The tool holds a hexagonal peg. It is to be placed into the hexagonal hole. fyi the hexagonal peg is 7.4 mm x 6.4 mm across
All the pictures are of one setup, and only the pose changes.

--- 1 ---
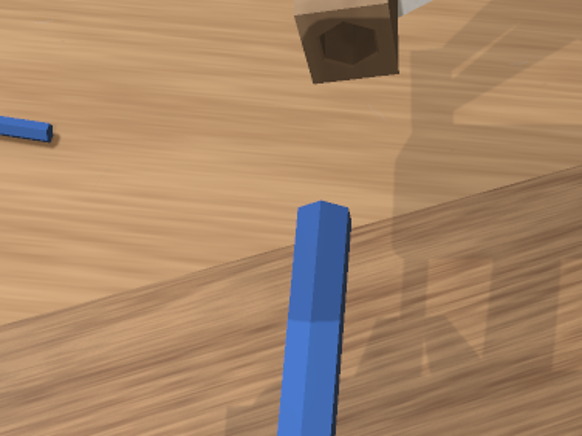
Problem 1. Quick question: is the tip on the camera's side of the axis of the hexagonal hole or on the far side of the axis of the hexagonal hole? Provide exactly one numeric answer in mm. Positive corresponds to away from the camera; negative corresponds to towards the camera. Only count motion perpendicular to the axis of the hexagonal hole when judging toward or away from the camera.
+6.6
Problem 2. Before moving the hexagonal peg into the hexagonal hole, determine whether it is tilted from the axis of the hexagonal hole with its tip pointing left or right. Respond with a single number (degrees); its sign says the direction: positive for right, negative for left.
+4.0
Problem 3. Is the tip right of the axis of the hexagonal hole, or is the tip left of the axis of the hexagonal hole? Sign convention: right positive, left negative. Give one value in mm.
-2.9
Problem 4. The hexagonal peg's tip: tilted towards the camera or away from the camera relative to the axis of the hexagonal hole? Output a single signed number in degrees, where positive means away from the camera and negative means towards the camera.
-4.2
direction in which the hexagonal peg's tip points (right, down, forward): [0.08, -0.97, 0.25]

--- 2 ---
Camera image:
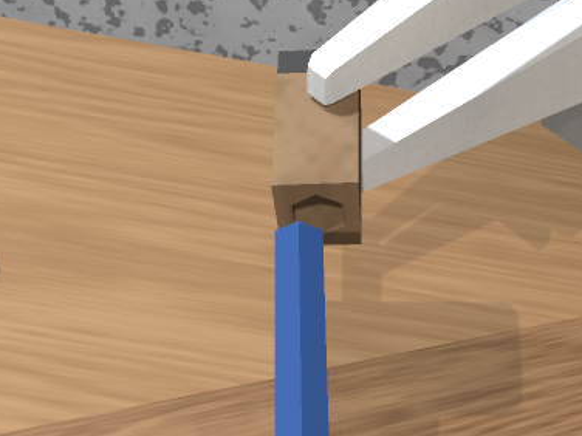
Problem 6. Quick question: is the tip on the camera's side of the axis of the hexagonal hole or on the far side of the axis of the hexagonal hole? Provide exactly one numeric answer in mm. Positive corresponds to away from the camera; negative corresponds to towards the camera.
-1.4
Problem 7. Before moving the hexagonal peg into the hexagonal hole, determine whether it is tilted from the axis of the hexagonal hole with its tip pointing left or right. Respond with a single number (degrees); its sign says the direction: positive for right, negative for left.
-2.4
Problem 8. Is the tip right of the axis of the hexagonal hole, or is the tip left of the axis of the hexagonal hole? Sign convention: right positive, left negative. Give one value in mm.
-2.5
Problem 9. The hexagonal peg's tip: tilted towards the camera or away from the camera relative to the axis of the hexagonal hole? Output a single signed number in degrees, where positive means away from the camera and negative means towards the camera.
+0.1
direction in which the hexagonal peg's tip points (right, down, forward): [-0.02, -0.89, 0.46]

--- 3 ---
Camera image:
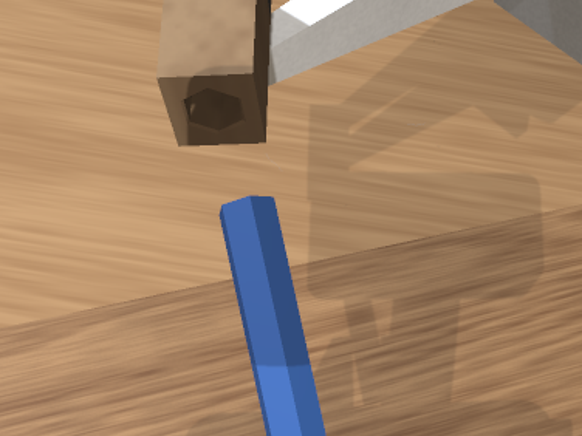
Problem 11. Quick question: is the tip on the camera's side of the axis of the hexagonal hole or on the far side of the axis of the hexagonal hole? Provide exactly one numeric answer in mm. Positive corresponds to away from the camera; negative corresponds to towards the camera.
+0.6
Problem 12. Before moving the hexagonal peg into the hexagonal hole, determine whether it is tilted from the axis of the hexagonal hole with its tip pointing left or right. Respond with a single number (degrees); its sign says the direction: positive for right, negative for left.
-14.9
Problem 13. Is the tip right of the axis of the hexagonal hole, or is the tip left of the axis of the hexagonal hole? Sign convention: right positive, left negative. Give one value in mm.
+4.6
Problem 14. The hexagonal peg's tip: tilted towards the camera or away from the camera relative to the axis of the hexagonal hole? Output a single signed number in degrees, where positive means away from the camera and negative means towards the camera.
-16.1
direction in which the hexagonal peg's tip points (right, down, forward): [-0.21, -0.98, 0.06]
